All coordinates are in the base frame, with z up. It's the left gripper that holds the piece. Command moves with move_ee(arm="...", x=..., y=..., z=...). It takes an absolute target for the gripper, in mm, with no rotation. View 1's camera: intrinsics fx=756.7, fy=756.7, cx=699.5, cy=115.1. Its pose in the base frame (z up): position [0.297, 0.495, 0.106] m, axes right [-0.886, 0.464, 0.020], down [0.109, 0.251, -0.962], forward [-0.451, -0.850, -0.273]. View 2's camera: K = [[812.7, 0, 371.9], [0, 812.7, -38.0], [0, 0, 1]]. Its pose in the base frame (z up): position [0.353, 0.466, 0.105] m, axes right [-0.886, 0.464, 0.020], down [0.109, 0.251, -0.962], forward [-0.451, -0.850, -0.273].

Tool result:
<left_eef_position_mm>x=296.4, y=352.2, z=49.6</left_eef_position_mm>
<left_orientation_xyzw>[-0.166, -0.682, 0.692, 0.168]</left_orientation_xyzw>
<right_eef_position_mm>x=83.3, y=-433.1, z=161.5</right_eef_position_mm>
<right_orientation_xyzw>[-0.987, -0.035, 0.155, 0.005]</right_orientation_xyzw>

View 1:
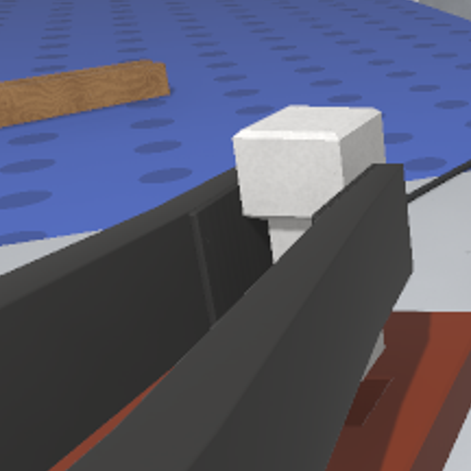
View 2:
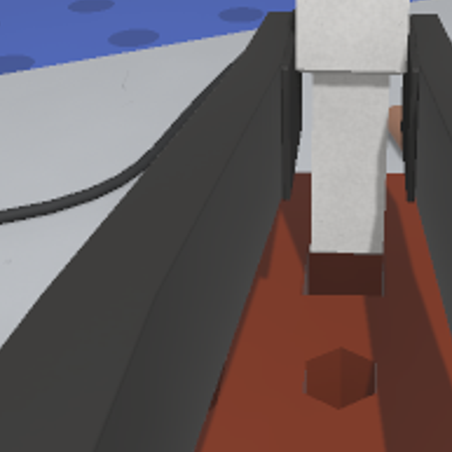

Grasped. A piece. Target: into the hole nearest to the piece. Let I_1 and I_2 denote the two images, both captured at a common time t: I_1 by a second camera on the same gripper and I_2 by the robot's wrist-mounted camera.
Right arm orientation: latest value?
[-0.987, -0.035, 0.155, 0.005]
